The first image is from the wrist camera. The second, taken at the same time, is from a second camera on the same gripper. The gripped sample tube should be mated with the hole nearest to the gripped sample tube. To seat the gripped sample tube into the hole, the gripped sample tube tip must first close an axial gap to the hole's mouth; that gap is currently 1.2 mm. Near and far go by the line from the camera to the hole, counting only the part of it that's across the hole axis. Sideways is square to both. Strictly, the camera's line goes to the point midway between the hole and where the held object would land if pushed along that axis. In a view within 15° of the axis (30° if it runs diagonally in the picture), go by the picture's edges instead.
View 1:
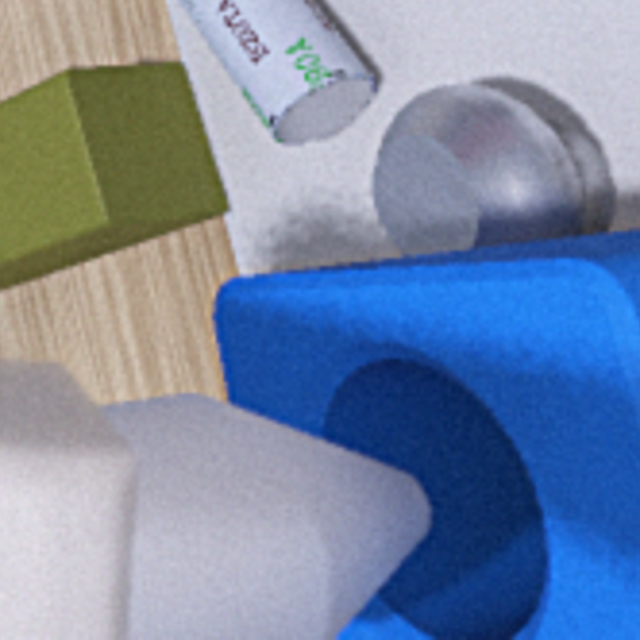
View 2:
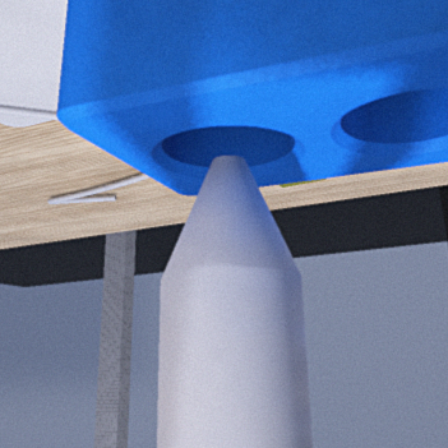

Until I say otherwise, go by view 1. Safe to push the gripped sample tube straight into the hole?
Yes. It's lined up and straight, so push it straight in.

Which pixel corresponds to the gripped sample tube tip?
(403, 504)

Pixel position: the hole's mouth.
(411, 502)

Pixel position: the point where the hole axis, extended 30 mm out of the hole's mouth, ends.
(179, 546)

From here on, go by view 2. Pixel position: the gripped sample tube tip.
(228, 160)

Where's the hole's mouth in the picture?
(228, 155)

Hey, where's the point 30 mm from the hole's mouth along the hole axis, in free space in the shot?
(232, 306)

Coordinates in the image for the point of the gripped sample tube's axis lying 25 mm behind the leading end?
(231, 285)

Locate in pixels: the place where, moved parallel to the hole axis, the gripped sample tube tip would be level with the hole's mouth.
(228, 155)

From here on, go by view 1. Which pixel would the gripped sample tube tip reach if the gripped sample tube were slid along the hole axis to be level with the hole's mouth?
(411, 502)

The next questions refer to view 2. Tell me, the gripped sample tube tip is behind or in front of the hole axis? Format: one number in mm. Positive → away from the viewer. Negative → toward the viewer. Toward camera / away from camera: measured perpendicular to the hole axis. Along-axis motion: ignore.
0
